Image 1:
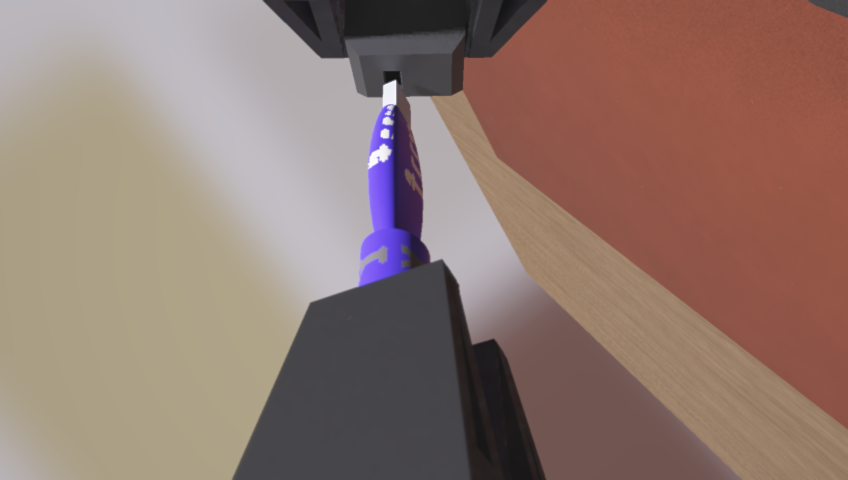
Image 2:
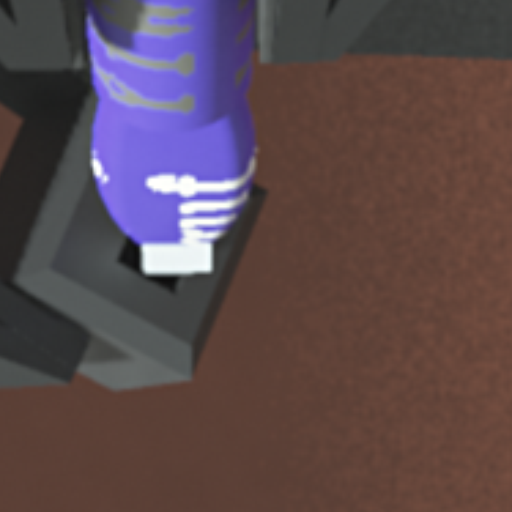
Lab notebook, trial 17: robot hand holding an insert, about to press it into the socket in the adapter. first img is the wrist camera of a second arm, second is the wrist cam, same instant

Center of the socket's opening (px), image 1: (393, 80)
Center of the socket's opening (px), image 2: (152, 263)
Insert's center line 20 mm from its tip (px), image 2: (174, 152)
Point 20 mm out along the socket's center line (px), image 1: (393, 213)
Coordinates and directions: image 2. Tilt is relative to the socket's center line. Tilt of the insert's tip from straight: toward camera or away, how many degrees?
Away, 22.0°
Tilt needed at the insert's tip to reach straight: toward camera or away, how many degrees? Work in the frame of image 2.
Toward, 22.0°
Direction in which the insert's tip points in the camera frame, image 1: [-0.02, -0.71, 0.71]
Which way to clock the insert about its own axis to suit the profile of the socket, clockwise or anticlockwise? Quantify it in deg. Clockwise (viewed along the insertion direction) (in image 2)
22.8° clockwise
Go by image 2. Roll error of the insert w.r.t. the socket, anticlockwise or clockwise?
Anticlockwise
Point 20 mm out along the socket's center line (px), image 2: (283, 229)
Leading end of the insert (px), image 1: (397, 94)
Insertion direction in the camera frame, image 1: [-0.01, -0.96, 0.28]
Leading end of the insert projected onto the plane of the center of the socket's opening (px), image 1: (397, 83)
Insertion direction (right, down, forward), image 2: [-0.44, 0.00, 0.90]
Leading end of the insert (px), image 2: (177, 260)
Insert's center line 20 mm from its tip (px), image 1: (396, 186)
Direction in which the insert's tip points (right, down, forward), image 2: [0.01, 0.22, 0.97]
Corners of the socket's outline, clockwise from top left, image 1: (384, 71), (399, 71), (401, 88), (386, 88)
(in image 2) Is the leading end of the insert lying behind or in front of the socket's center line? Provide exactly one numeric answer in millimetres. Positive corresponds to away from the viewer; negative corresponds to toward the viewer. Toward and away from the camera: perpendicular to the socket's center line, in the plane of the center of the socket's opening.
+1.1
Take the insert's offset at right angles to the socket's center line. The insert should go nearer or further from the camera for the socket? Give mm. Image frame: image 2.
Nearer, 1.1 mm.
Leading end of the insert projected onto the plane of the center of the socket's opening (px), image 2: (166, 262)
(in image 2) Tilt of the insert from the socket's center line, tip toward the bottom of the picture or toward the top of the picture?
Down
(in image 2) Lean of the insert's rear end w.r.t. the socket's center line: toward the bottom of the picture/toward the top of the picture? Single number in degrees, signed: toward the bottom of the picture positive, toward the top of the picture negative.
-19.4
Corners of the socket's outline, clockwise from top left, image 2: (130, 233), (186, 265), (175, 292), (118, 260)
